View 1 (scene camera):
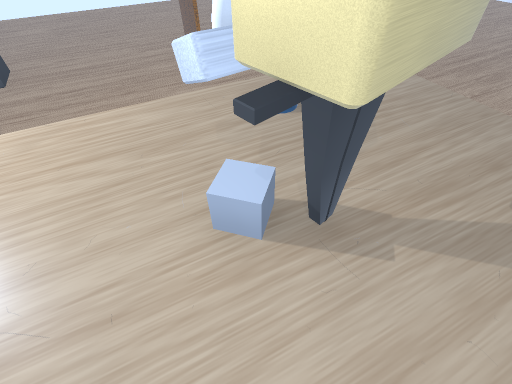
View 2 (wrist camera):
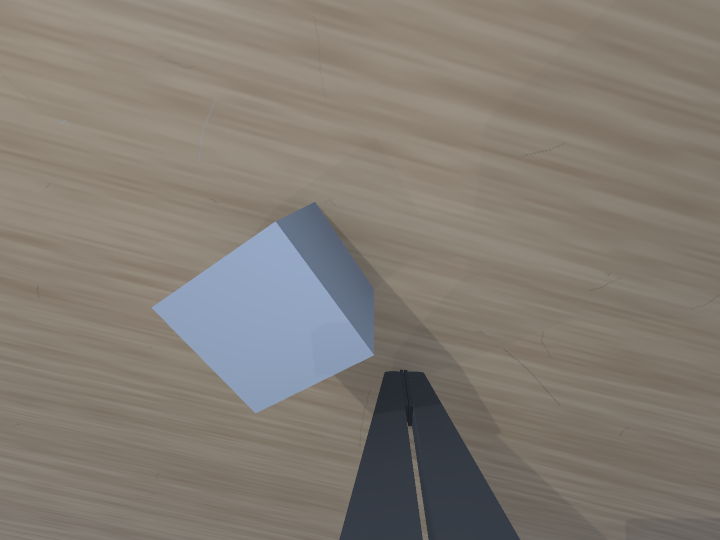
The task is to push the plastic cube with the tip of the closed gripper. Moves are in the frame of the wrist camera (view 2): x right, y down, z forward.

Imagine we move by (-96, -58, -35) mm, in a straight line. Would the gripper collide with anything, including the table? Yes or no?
Yes
